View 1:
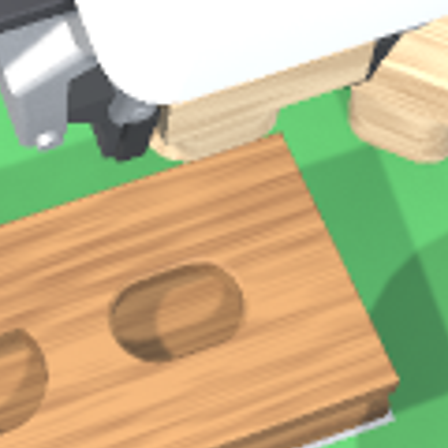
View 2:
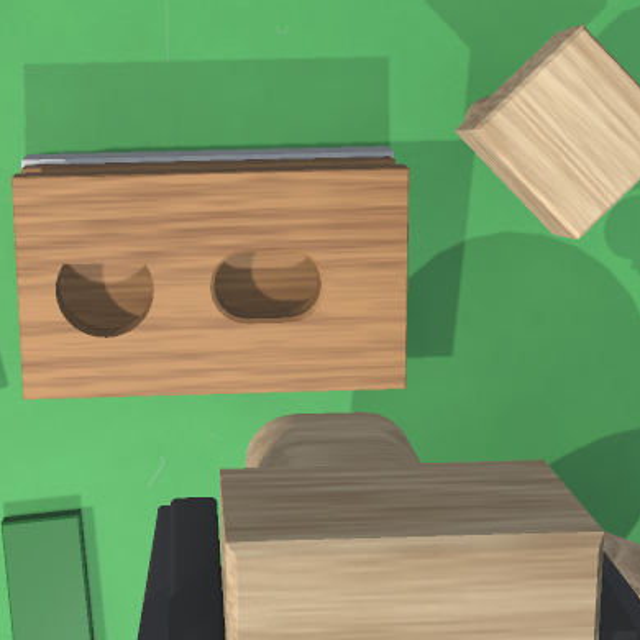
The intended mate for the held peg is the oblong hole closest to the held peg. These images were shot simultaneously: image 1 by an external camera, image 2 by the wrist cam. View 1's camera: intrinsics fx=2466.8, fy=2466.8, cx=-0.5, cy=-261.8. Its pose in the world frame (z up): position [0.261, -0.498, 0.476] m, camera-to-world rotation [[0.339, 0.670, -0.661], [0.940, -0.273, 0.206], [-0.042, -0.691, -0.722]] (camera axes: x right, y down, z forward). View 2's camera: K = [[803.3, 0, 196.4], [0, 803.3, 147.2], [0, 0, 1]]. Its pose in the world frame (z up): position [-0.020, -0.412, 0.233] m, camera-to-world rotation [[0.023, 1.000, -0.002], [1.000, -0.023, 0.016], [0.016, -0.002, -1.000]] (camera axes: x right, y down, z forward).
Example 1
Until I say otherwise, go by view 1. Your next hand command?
It's lined up and straight, so guide it straight in.
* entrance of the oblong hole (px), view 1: (178, 308)
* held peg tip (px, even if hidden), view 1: (209, 115)
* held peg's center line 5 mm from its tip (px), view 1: (211, 102)
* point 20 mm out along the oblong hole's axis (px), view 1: (185, 268)
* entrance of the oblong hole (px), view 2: (268, 286)
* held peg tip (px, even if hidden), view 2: (327, 458)
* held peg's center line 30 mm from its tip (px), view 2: (373, 591)
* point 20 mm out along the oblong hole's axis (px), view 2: (277, 312)
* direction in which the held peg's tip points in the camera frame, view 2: [-0.02, -0.14, 0.99]
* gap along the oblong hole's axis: 86 mm
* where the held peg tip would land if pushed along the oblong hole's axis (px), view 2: (268, 286)
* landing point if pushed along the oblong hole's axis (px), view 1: (178, 308)
